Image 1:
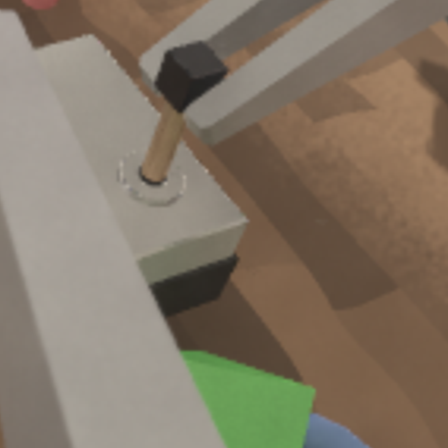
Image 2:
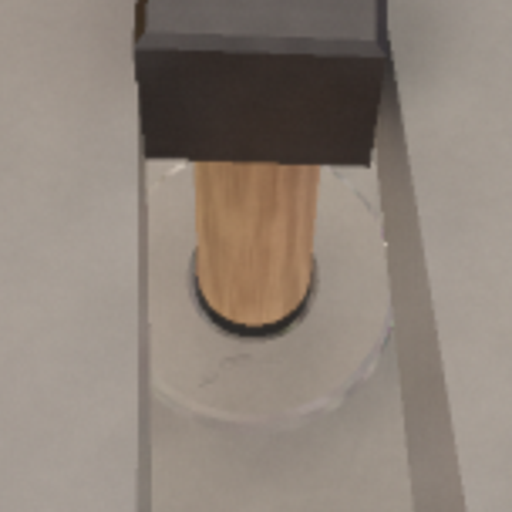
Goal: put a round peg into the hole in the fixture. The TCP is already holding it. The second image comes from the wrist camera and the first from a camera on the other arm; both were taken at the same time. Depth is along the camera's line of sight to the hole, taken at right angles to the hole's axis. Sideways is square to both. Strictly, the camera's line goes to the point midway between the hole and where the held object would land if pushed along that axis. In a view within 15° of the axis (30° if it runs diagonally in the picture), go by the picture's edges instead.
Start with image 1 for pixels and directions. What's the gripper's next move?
It's lined up and straight, so guide it straight in.
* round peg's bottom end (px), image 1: (153, 171)
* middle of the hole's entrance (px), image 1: (152, 174)
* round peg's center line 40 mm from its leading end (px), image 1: (195, 63)
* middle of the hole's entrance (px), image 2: (253, 277)
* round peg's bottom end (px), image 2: (254, 269)
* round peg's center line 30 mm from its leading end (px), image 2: (260, 53)
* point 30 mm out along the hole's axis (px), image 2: (259, 65)
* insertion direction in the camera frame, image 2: [0.00, 0.48, 0.88]
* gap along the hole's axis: 1 mm
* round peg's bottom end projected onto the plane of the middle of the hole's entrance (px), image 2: (253, 277)
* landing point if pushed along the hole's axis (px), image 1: (152, 174)
